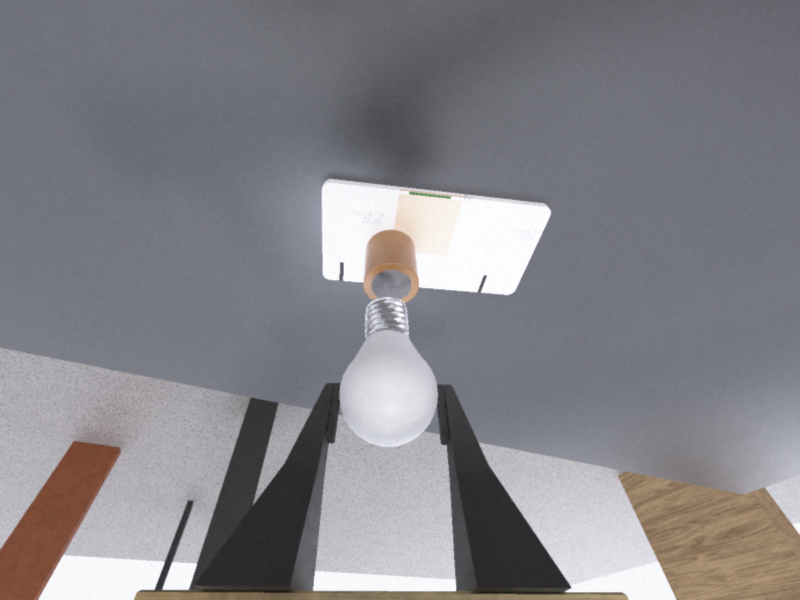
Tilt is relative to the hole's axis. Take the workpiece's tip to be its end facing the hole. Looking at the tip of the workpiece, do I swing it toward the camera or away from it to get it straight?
Away
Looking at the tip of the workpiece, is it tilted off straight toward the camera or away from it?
Toward
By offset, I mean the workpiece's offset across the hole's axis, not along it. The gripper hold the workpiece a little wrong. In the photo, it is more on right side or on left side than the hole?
Left side
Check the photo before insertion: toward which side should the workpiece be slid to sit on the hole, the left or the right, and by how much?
The right, 2.2 mm
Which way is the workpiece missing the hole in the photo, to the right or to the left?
It's missing it to the left.
